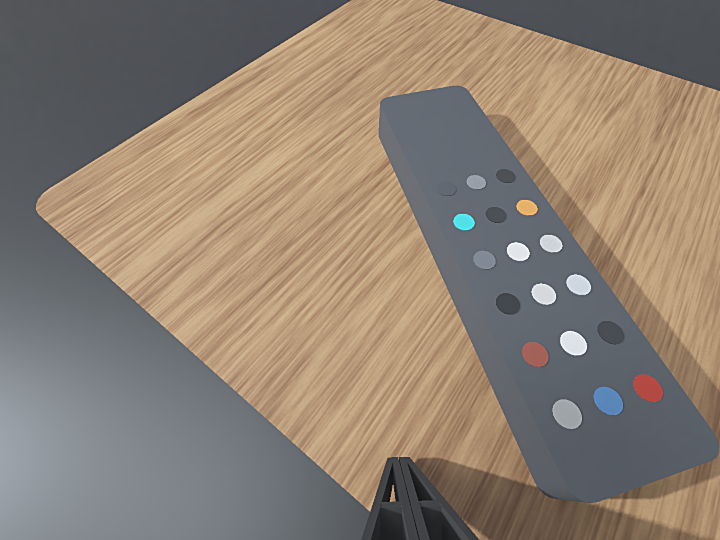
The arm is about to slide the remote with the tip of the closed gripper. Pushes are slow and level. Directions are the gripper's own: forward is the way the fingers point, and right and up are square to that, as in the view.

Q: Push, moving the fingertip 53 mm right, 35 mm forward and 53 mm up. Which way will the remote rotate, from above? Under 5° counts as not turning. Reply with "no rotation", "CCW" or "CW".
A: CCW

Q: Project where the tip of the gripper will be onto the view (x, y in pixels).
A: (530, 260)

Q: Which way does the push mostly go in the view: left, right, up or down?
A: up

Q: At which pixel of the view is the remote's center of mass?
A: (493, 238)
